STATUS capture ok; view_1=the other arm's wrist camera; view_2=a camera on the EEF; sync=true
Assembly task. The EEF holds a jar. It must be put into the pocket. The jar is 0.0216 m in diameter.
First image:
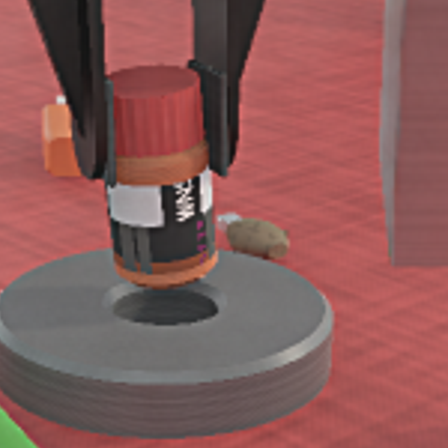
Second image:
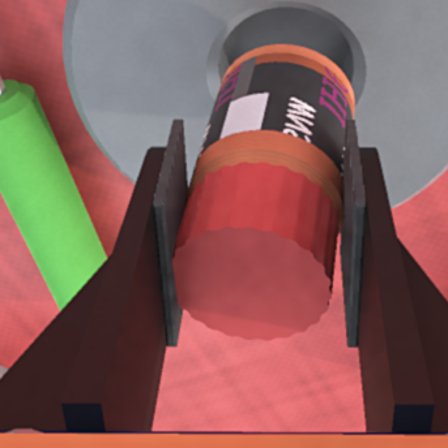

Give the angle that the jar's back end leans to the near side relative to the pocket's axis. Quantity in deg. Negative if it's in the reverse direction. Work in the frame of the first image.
4.5
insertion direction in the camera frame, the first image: [-0.02, 0.91, 0.42]
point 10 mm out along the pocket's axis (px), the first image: (165, 256)
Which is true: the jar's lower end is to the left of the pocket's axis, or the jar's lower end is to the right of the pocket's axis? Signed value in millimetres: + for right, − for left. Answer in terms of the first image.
0
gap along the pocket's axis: 7 mm
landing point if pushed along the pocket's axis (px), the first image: (166, 300)
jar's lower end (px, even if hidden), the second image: (288, 96)
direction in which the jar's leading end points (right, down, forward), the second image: [0.12, -0.64, 0.76]
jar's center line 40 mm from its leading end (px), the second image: (250, 277)
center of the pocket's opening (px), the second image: (286, 74)
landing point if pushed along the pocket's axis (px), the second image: (288, 74)
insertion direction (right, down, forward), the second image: [0.01, -0.61, 0.79]
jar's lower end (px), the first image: (166, 270)
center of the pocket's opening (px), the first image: (165, 300)
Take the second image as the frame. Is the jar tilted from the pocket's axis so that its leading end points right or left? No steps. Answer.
right
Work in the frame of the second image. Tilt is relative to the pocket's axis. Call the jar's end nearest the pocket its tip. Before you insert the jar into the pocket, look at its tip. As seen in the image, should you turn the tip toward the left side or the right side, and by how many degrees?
The left side, 6.4 degrees
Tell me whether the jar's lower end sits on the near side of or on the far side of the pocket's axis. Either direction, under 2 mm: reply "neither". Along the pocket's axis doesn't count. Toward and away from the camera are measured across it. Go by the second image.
neither
